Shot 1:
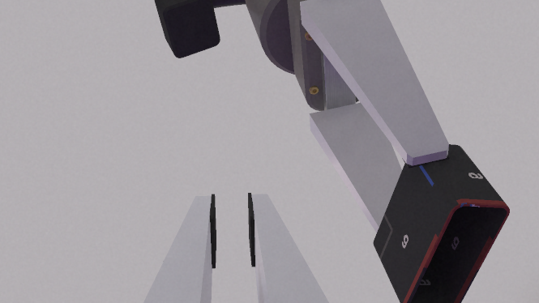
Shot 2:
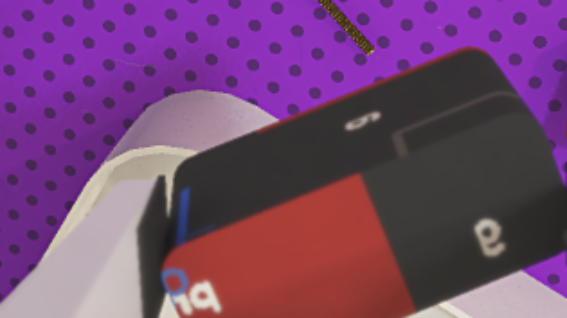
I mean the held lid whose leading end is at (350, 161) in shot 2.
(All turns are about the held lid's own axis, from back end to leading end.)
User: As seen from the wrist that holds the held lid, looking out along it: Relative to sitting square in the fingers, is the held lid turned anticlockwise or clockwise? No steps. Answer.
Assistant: Anticlockwise
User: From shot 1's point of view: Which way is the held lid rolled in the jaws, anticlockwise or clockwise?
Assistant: Clockwise
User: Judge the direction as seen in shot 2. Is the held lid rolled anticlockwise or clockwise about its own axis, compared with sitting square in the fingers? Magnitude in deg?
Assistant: 19.4° anticlockwise
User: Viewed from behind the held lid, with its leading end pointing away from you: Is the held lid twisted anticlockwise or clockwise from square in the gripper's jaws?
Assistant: Anticlockwise
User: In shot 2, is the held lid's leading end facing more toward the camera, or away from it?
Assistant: Away
